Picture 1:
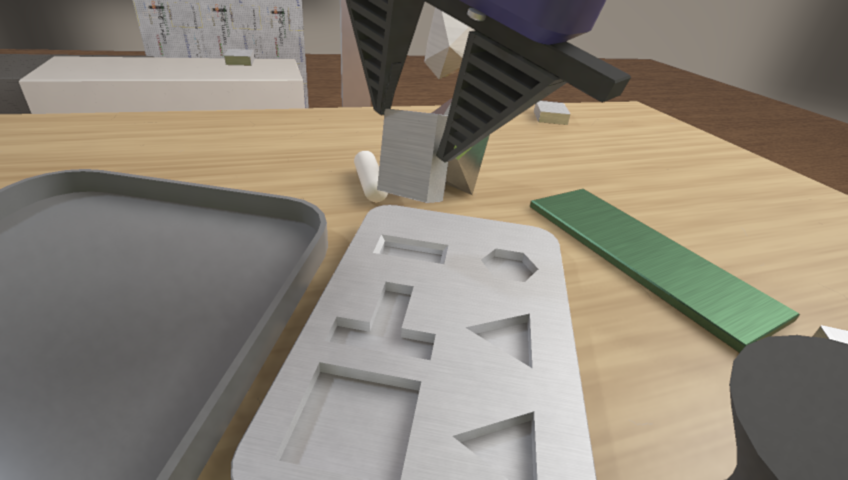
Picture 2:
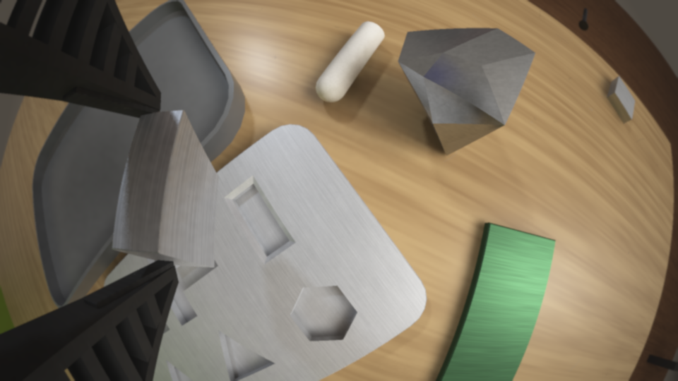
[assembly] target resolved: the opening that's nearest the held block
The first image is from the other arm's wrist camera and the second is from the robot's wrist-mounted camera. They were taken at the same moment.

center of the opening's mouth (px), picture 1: (411, 248)
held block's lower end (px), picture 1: (409, 195)
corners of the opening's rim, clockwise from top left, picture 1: (384, 237), (443, 246), (440, 260), (378, 250)
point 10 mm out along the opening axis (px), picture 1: (413, 229)
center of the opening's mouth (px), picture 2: (257, 219)
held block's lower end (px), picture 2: (199, 220)
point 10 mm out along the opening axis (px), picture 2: (246, 217)
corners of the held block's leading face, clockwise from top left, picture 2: (188, 177), (218, 177), (214, 267), (181, 265)
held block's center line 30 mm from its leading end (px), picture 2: (147, 176)
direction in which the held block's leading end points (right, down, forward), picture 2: [-0.22, 0.36, 0.91]
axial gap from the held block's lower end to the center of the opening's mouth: 29 mm
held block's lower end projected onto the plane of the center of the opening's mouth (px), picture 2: (242, 224)
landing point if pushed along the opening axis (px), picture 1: (404, 256)

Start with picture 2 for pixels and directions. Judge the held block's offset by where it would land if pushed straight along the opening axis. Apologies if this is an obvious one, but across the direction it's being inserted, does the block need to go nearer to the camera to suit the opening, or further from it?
nearer

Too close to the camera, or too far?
Too far.

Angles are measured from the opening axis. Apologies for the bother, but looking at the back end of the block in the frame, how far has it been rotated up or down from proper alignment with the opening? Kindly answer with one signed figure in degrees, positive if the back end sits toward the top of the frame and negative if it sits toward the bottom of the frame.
+12°

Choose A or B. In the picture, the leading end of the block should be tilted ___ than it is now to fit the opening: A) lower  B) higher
B

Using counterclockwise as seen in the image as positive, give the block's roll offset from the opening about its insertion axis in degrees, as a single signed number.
-32

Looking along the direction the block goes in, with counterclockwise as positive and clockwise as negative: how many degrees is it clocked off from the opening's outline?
-32°

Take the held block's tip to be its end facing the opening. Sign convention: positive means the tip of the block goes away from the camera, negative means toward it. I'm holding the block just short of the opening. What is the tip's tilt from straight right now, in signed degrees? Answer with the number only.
14

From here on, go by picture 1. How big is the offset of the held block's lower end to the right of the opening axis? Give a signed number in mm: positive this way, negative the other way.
-3

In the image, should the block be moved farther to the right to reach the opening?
Yes
